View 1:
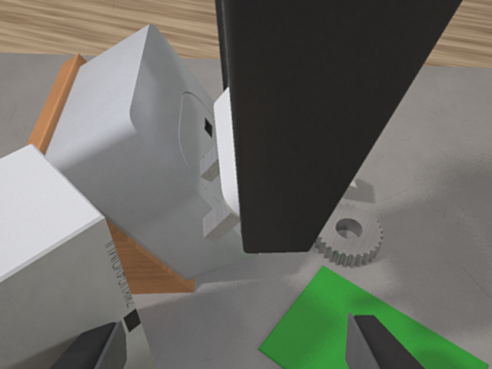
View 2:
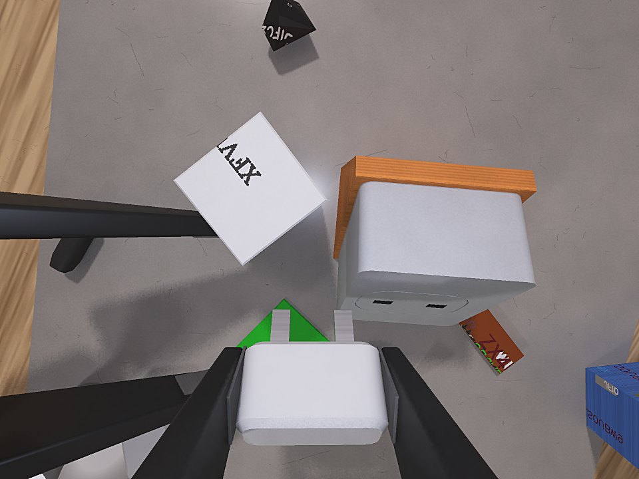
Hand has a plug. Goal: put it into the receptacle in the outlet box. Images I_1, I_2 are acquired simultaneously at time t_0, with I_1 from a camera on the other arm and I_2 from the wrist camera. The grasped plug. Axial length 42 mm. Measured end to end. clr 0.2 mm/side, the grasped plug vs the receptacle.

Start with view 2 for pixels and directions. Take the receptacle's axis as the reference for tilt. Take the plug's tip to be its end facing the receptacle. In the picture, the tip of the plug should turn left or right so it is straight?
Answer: right
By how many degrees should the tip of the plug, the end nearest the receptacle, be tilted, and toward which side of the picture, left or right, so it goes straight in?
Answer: 6° to the right
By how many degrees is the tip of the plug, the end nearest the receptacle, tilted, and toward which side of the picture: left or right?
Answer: 6° to the left
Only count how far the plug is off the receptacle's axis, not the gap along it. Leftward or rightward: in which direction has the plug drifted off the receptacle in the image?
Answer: Leftward
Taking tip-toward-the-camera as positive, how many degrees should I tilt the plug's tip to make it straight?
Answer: 20 degrees
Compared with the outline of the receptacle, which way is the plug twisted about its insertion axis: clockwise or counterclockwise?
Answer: It's twisted counterclockwise.
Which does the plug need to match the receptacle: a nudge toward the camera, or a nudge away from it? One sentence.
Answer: It needs a nudge away from the camera.
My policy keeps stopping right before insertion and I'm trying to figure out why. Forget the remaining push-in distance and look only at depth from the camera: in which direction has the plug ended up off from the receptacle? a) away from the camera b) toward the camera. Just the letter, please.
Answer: b
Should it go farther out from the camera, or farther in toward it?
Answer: Farther out from the camera, 19.1 mm.
